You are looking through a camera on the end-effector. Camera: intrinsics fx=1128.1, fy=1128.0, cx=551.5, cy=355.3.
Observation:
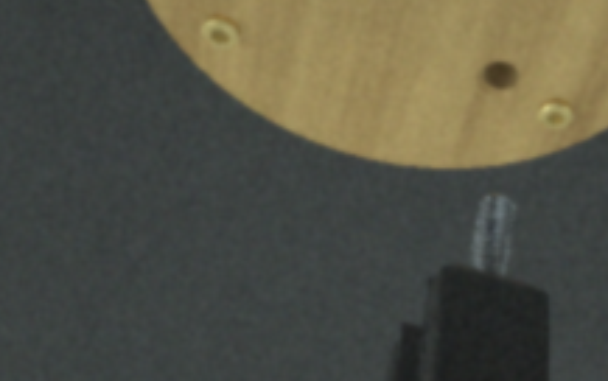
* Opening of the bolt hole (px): [500, 79]
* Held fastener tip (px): [497, 205]
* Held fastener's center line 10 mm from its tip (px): [488, 262]
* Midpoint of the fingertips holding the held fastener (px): [465, 314]
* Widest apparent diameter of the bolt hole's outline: 37 px
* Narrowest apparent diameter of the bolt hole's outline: 27 px
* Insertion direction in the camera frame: [0.01, -0.83, 0.56]
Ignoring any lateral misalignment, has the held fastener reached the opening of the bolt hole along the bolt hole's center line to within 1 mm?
No
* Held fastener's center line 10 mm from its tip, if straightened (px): [494, 262]
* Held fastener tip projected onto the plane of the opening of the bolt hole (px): [504, 73]
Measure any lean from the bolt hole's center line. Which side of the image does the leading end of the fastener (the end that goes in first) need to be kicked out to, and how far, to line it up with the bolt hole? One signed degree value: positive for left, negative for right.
4.6°
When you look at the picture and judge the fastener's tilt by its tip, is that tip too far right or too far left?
The tip is too far right.
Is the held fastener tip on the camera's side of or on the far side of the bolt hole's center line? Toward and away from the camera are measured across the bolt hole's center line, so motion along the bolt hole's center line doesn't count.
Camera's side
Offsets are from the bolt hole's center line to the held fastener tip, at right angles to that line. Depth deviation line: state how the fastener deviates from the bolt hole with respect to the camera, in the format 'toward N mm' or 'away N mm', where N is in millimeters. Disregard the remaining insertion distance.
toward 1.3 mm
